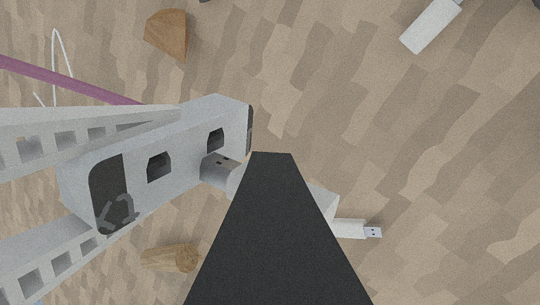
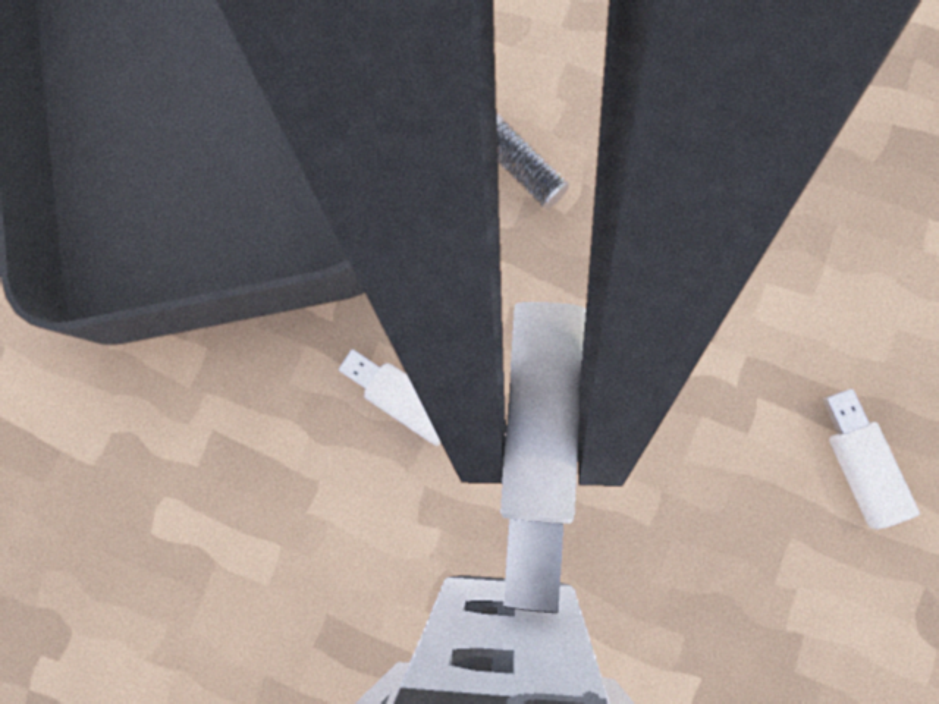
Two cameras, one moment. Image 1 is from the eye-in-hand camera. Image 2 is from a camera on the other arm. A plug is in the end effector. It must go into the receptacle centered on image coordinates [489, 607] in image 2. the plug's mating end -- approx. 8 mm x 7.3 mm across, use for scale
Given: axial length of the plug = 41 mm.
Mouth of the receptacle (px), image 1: (215, 140)
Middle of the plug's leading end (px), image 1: (207, 164)
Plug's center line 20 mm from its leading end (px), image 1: (260, 187)
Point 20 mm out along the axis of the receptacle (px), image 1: (265, 161)
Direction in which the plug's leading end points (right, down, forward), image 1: [-0.86, -0.33, 0.40]
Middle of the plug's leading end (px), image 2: (530, 606)
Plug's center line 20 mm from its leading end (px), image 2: (539, 460)
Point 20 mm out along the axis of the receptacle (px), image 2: (496, 470)
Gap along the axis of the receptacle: 2.1 mm
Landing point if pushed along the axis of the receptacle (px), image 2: (530, 621)
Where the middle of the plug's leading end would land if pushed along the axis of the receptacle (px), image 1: (202, 162)
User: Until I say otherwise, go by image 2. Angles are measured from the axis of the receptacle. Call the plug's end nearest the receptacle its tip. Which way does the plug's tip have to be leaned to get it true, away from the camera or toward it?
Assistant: Away
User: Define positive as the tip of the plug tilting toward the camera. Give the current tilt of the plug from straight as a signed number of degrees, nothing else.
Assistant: 4
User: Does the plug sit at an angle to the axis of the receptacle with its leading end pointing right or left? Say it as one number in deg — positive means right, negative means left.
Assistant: -1
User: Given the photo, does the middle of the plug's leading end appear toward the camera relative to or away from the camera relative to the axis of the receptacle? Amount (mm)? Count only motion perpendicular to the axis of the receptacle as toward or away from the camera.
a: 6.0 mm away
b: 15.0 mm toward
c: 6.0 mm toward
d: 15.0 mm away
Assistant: c
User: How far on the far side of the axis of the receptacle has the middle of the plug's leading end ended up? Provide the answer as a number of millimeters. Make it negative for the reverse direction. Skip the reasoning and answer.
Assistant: -6.0
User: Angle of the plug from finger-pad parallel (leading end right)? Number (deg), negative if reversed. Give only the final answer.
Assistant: -3
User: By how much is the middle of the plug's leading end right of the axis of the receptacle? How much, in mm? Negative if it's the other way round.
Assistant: 5.9
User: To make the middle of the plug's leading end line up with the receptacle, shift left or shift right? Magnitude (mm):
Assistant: Left, 5.9 mm
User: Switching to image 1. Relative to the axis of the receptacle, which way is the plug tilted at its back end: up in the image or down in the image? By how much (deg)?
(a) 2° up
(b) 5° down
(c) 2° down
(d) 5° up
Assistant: a
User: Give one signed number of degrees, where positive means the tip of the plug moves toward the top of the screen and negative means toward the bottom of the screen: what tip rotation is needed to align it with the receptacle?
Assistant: 2
